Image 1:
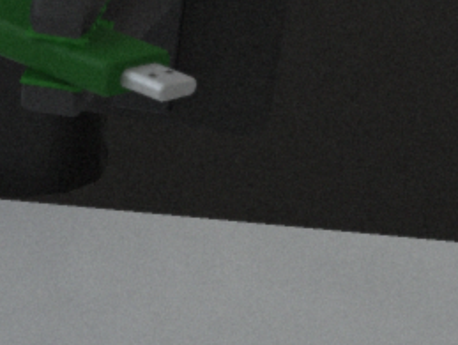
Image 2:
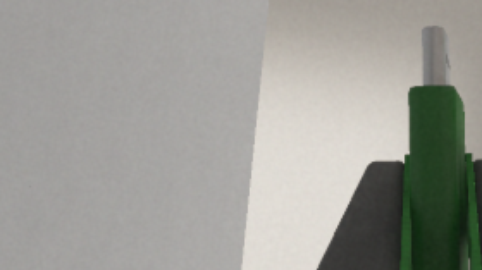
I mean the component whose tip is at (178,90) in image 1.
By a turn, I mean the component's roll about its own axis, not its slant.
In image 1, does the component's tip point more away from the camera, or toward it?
toward

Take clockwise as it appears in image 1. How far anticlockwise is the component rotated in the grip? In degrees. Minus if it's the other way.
-5
